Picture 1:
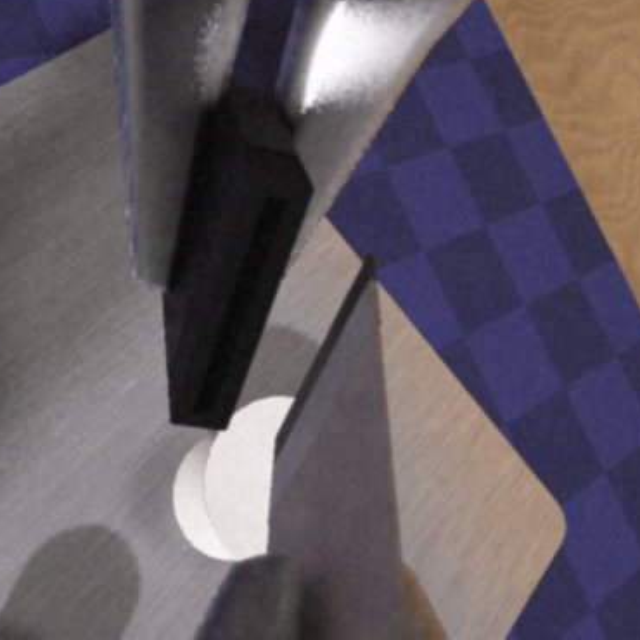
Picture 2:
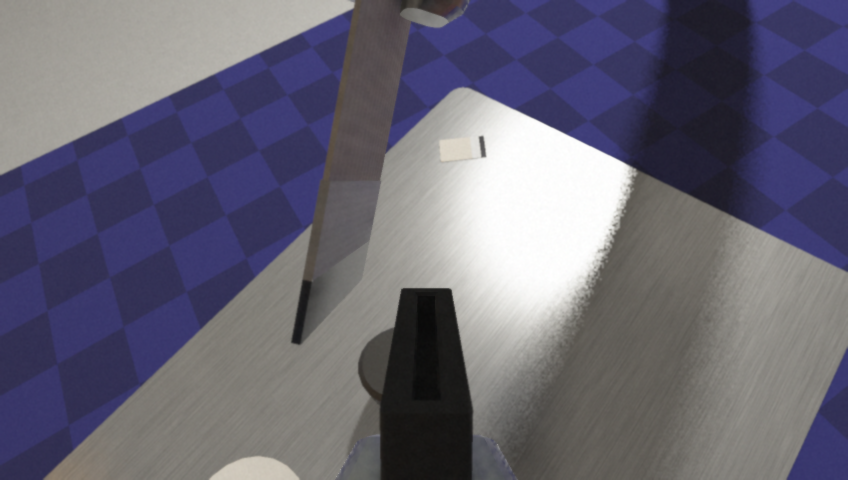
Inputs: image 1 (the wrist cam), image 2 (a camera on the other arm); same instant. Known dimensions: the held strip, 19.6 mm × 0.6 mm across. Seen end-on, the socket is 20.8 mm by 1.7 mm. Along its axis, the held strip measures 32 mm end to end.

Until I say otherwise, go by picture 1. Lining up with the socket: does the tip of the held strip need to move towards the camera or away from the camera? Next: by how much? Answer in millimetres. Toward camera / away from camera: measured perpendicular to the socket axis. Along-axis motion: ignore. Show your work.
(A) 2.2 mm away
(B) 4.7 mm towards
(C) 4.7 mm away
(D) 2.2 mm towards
Picture 1: tip at (322, 351), socket at (238, 311)
Picture 2: tip at (335, 303), socket at (426, 331)
Let g be the gap along the axis, d the offset away from picture 1's camera, and s the offset to the right in picture 1
s ≈ 5.7 mm
In picture 1 it looks 4.6 mm out along the axis: 0.55 g + 0.83 d - 0.06 s = 4.6
In picture 2 it looks 2.2 mm out along the axis: 0.93 g + 0.31 d - 0.18 s = 2.2
Solving: g = 1.9 mm, d = 4.7 mm
So: B
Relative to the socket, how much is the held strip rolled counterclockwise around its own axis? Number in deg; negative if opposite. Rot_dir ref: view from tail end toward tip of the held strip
-4
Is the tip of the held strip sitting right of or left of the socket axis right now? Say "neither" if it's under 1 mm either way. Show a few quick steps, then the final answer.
Tip at (322, 351), socket at (238, 311)
Gap along the axis ≈ 1.9 mm
Pushed straight in, it lands at (317, 337)
Its miss has a component of 69.1 px right
Scale that way ≈ 12.16 px/mm
Offset = 69.1 / 12.16 = 5.7 mm
So: Right
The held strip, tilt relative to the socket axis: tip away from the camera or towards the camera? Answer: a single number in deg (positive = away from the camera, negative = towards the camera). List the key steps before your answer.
If it were straight, the held strip would be seen about 38° from end-on
It's seen about 35° from end-on
Its tail end leans 38 - 35 = 3° towards the camera, so its tip points away from the camera
So: 3
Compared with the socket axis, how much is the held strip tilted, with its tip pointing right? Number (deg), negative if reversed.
12
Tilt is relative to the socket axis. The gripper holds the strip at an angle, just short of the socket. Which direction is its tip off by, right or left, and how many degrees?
Right, 12 degrees
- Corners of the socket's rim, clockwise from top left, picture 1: (266, 196), (288, 201), (213, 413), (193, 411)
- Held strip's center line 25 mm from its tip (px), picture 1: (317, 611)
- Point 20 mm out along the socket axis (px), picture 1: (275, 491)
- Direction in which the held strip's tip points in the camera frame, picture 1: [0.01, -0.43, 0.90]
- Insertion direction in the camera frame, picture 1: [-0.20, -0.44, 0.88]
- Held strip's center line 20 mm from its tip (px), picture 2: (383, 49)
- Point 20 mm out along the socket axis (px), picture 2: (426, 65)
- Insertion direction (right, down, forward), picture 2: [0.00, 0.99, 0.17]
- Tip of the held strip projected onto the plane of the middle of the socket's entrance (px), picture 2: (336, 326)
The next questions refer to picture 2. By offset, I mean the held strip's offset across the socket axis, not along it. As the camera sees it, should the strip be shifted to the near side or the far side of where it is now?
the near side
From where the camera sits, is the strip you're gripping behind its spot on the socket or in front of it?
Behind
